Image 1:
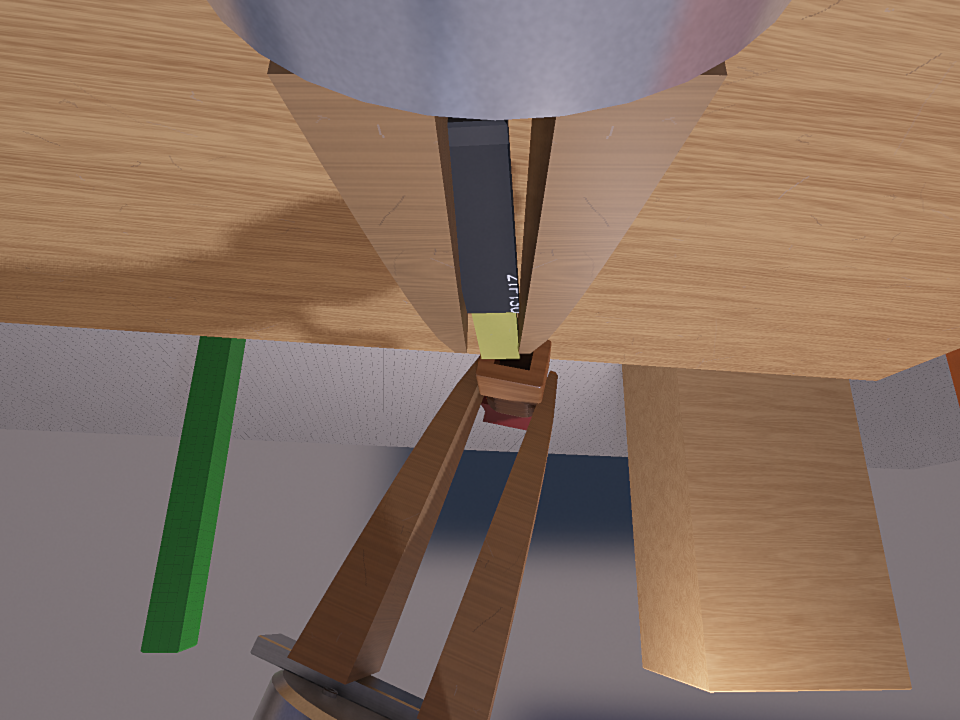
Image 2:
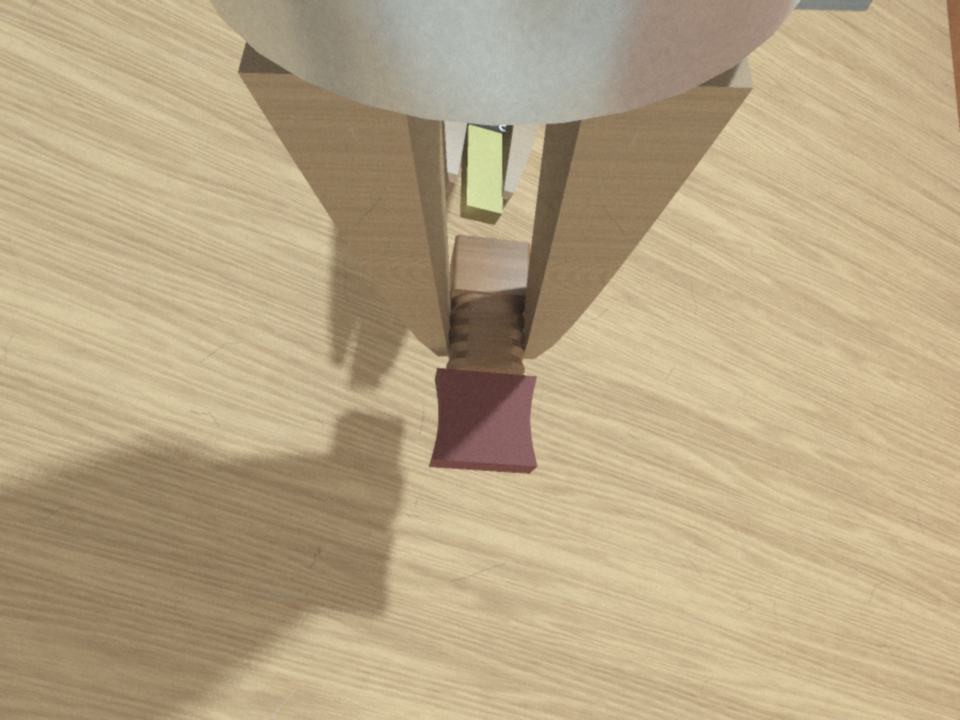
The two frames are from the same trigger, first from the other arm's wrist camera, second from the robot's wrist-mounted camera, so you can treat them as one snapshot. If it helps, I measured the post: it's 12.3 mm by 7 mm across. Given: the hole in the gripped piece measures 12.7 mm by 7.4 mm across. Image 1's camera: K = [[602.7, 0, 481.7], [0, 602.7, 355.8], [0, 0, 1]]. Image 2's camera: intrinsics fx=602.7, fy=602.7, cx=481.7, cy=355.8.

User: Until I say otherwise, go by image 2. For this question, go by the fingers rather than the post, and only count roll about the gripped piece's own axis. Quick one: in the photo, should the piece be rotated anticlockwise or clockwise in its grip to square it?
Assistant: It should be rotated anticlockwise in its grip.
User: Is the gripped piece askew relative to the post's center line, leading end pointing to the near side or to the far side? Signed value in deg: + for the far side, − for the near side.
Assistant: 0
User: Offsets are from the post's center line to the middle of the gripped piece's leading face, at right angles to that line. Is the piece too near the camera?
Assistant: No
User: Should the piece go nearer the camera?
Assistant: Yes
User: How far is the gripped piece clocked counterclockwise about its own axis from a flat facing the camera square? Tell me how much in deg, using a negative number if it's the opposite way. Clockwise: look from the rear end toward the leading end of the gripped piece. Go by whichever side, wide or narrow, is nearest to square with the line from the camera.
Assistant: -8
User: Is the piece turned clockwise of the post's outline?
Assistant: No.
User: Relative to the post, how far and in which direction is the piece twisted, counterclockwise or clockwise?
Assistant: It's twisted 12° counterclockwise.
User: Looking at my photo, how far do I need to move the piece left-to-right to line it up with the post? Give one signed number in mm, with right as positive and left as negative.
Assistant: -3 mm
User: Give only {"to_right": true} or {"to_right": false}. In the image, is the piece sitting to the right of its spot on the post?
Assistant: {"to_right": true}
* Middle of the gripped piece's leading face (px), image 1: [513, 357]
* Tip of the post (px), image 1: [500, 349]
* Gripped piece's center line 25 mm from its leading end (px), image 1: [514, 383]
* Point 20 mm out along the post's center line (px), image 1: [503, 371]
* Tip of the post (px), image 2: [481, 215]
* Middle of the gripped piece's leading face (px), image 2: [489, 254]
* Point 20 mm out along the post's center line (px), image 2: [480, 267]
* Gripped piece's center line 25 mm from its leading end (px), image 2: [486, 322]
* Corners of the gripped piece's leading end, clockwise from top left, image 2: [455, 233], [531, 242], [519, 272], [449, 265]
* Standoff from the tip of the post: 13 mm
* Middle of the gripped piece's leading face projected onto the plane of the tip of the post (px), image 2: [489, 221]
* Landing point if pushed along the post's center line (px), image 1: [512, 342]
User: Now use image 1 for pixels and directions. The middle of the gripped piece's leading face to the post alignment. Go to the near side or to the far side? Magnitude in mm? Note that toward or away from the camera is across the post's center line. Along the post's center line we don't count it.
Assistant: 2 mm to the near side
